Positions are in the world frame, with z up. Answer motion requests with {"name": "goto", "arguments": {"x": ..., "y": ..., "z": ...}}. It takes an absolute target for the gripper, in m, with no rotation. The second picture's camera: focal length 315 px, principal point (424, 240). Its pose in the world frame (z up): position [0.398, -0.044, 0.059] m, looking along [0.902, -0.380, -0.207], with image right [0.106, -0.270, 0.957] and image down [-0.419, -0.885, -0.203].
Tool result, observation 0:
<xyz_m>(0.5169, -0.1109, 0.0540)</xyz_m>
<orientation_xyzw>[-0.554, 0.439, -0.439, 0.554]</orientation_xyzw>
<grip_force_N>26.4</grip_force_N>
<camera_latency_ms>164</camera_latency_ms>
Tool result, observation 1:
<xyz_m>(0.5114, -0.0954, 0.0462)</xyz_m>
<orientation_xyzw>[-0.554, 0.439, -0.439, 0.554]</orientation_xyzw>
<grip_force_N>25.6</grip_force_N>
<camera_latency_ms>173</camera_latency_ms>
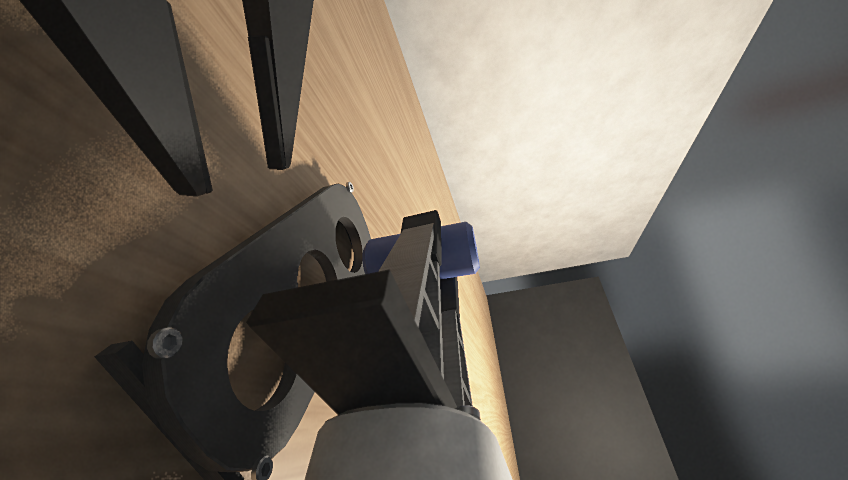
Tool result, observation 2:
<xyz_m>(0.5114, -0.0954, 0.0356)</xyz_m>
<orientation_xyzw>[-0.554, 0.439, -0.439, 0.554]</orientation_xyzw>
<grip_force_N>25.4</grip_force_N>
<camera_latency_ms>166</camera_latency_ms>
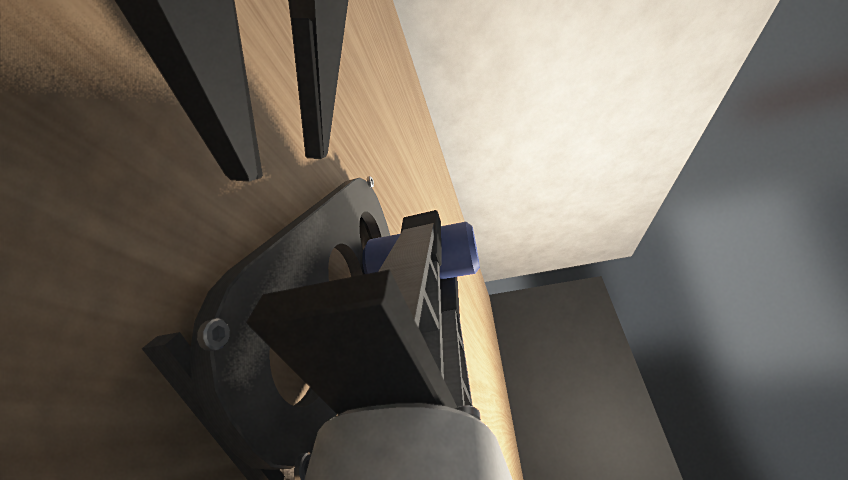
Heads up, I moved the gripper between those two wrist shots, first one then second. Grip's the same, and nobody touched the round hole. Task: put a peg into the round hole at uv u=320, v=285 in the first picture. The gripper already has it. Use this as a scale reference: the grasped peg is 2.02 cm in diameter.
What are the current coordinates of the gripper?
(0.5114, -0.0954, 0.0356)
